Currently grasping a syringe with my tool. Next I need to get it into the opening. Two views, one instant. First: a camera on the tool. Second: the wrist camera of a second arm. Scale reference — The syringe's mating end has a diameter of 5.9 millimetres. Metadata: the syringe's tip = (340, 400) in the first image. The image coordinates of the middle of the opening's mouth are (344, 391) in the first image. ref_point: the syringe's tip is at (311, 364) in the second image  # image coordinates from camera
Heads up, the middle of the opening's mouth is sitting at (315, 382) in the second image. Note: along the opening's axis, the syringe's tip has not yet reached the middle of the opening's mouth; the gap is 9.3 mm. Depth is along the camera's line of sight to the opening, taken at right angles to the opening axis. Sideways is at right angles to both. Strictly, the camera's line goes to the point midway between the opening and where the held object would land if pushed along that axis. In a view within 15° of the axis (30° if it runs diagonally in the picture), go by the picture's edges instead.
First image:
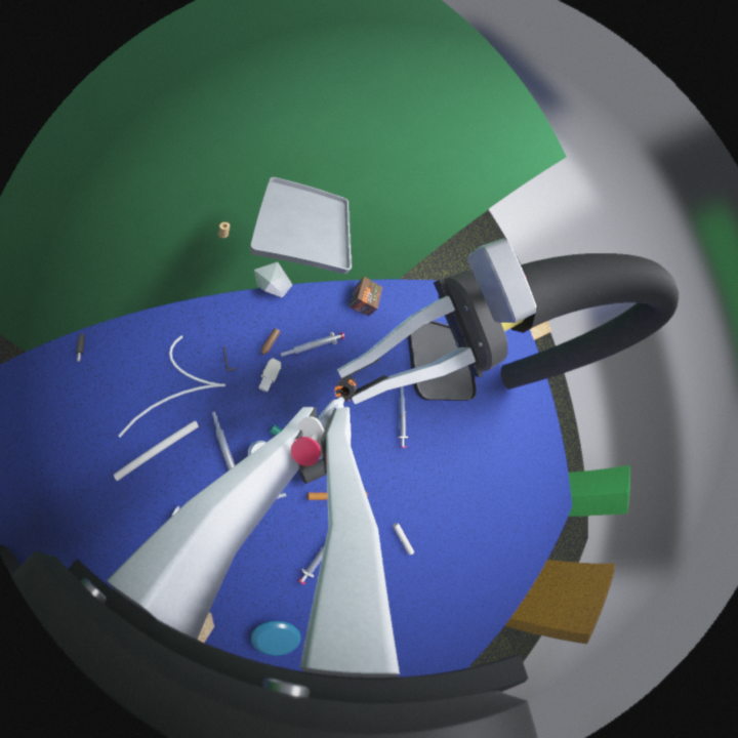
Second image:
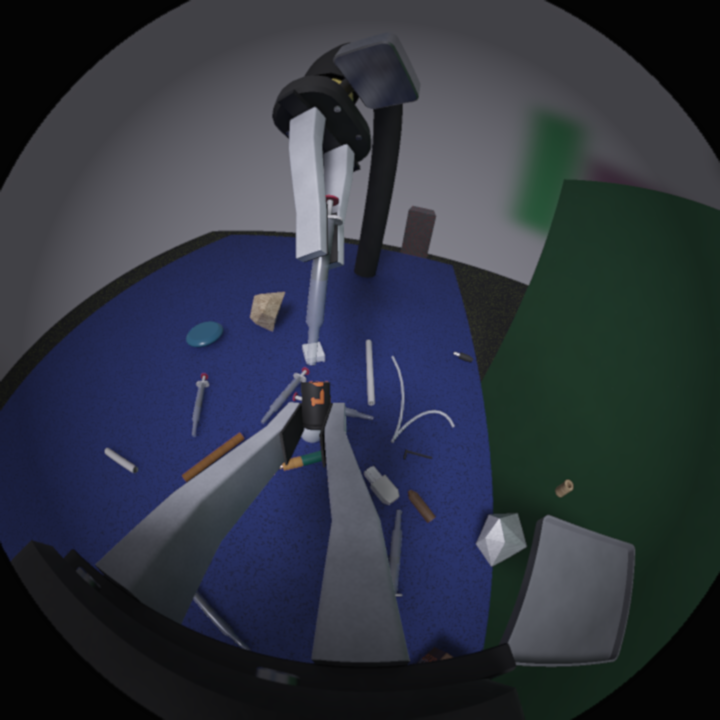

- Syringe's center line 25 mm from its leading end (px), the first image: (335, 407)
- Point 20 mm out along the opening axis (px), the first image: (341, 399)
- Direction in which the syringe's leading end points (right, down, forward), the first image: [0.00, -0.10, 0.99]
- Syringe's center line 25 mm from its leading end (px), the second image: (315, 317)
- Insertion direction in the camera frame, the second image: [0.02, 1.00, 0.00]
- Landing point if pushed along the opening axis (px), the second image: (311, 381)
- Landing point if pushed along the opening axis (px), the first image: (342, 396)

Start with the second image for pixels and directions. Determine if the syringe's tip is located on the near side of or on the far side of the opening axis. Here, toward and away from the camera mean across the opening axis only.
Far side

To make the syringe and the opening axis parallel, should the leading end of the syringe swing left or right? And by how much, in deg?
5° right

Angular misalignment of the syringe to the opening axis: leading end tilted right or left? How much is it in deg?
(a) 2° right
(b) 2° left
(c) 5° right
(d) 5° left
d

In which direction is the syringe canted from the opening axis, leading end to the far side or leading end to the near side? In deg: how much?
4° to the far side

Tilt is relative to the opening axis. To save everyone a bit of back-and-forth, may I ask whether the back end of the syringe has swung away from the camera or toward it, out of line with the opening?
Toward
